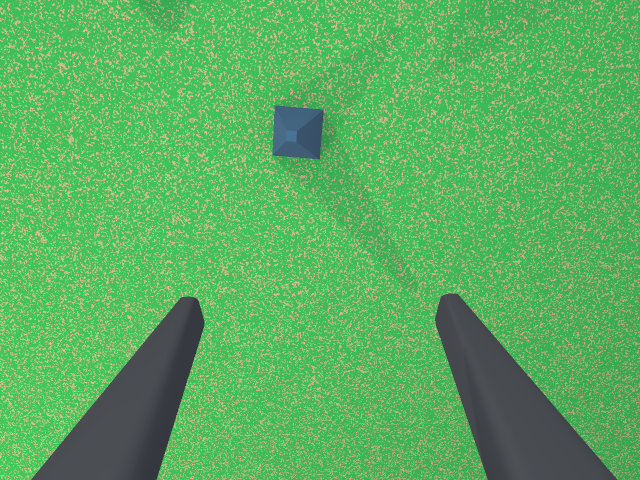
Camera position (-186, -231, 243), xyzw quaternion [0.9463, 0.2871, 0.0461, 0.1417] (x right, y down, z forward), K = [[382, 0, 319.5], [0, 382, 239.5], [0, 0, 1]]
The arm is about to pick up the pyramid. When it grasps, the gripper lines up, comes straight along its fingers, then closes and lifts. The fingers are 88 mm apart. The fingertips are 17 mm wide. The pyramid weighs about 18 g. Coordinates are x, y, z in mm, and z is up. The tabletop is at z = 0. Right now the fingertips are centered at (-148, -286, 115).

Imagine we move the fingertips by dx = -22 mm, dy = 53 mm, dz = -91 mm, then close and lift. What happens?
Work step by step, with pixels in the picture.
Open fingertips: (259, 142) and (417, 140)
Their height above the table: 24 mm
Way in: clear.
The fingers overlap it by 24 mm from their tips.
Width at the pads: 19 mm
Once gripped, the pads press on it about 15° from head-on.
Weight: about 18 g
Center of mass: (296, 133)
The pads can hold that.
Answer: It's held firmly, and lifts cleanly.
